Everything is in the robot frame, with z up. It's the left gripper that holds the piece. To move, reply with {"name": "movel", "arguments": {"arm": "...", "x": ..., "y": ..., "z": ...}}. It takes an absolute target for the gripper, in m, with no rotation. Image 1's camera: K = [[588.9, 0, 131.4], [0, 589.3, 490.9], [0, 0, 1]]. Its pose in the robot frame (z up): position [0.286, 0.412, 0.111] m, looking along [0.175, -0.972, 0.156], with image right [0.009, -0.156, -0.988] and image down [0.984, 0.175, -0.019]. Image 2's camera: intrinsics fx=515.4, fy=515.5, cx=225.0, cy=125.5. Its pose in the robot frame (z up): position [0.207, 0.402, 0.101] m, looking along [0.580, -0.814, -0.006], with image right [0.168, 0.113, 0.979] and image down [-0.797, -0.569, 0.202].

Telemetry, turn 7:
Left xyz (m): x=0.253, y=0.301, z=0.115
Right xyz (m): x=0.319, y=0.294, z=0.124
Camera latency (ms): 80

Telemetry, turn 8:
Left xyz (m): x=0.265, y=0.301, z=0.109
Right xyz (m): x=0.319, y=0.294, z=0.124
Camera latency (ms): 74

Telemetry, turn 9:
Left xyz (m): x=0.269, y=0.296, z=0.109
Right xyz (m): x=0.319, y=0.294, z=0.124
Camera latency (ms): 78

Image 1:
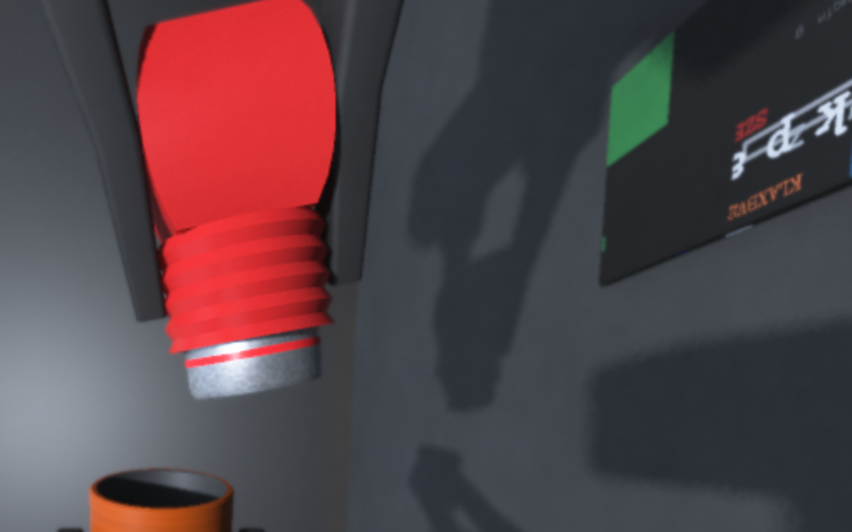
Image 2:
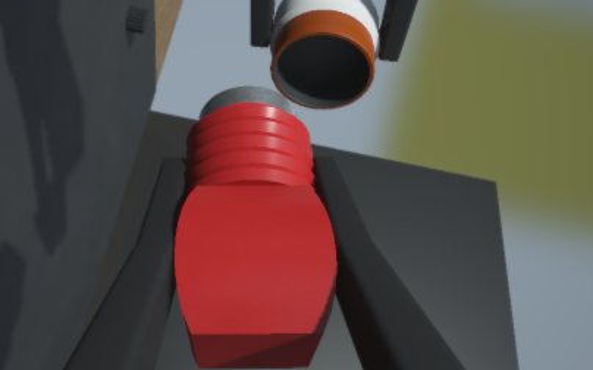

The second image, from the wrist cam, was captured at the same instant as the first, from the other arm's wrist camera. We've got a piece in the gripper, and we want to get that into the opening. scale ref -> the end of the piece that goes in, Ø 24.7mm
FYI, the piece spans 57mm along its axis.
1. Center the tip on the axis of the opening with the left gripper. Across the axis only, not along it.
{"name": "movel", "arguments": {"arm": "left", "x": 0.269, "y": 0.299, "z": 0.126}}

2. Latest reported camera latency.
78 ms

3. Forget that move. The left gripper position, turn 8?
x=0.265, y=0.301, z=0.109

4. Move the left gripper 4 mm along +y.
{"name": "movel", "arguments": {"arm": "left", "x": 0.269, "y": 0.300, "z": 0.109}}
